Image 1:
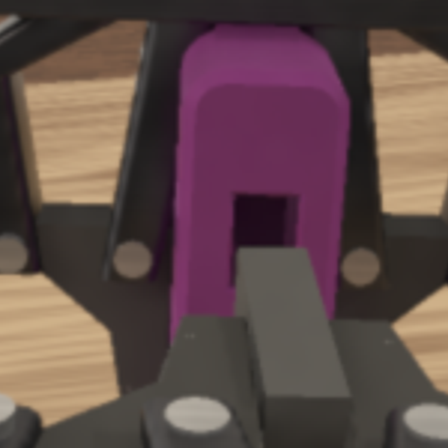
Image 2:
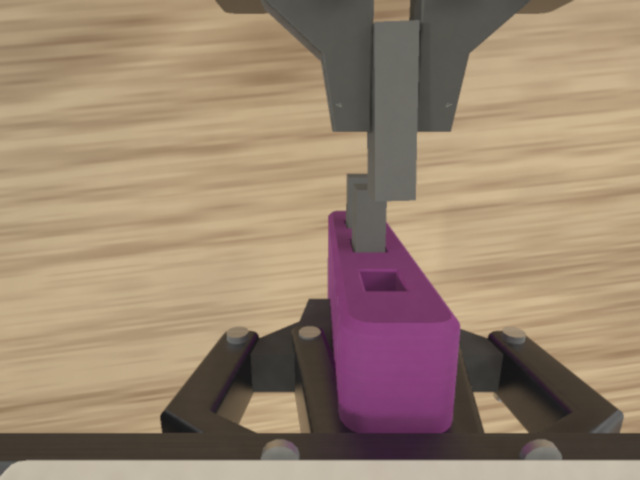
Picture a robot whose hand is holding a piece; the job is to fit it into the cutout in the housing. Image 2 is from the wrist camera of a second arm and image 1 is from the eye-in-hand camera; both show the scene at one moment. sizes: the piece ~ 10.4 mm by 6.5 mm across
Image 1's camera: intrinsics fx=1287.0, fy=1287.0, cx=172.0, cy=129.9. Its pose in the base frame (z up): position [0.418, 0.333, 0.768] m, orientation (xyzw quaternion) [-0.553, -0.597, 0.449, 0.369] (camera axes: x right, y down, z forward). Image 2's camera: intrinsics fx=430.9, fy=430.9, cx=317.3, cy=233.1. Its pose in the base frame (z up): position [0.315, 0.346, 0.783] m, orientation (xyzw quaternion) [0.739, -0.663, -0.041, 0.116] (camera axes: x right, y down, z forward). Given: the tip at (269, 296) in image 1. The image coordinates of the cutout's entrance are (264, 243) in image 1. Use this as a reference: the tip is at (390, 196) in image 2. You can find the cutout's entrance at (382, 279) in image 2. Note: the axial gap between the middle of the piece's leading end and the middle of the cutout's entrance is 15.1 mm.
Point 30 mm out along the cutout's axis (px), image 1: (289, 383)
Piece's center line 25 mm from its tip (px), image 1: (301, 445)
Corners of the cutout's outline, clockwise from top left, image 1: (234, 195), (300, 197), (293, 291), (229, 289)
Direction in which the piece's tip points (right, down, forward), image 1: [-0.03, -0.34, 0.94]
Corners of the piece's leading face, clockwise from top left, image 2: (367, 193), (403, 192), (415, 200), (374, 201)
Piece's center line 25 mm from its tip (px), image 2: (391, 38)
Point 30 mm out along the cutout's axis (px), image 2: (388, 105)
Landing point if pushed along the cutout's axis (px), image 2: (386, 281)
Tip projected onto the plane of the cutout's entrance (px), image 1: (258, 235)
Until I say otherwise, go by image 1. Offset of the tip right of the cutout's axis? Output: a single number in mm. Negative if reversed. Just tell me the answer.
0
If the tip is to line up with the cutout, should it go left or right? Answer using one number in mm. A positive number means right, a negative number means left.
0
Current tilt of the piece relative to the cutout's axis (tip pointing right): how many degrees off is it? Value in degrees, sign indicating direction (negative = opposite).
-1
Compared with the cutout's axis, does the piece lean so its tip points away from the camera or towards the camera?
Towards
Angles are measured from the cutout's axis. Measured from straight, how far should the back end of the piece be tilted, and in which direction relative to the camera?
2°, toward the camera
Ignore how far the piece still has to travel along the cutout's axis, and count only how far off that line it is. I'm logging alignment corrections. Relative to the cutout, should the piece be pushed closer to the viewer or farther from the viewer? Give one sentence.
It should be pushed farther from the viewer.
